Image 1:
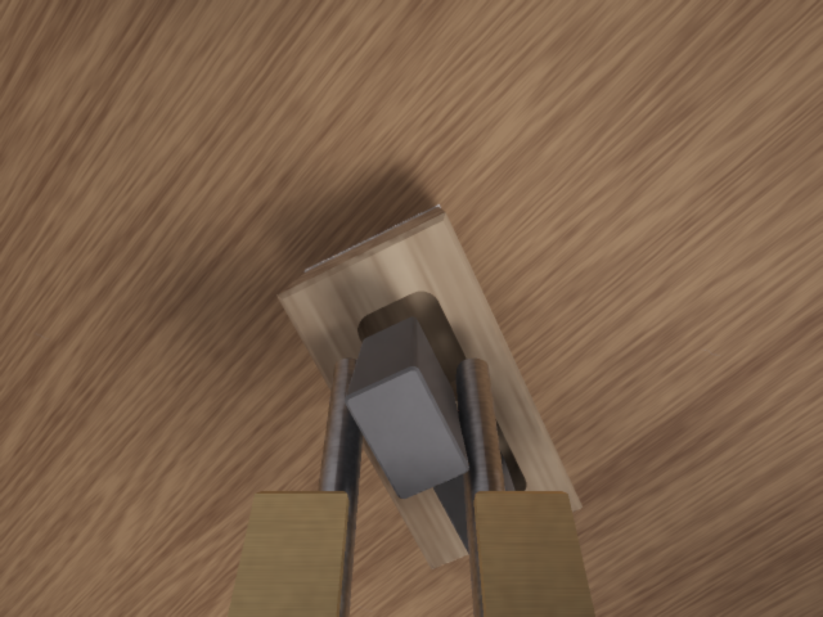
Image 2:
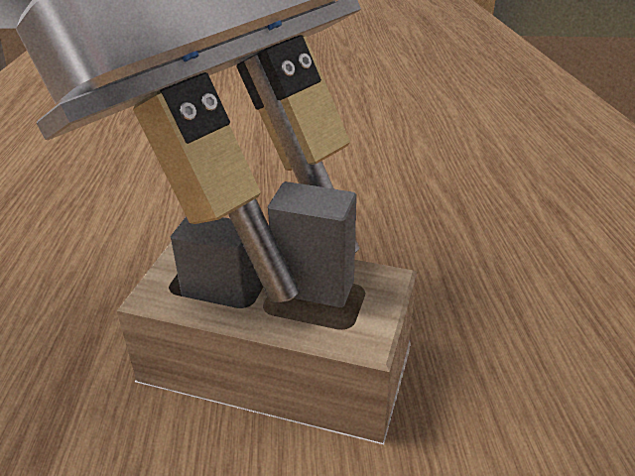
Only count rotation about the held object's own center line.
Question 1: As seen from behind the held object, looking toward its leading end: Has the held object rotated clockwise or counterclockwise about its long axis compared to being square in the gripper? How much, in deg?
26.0° counterclockwise
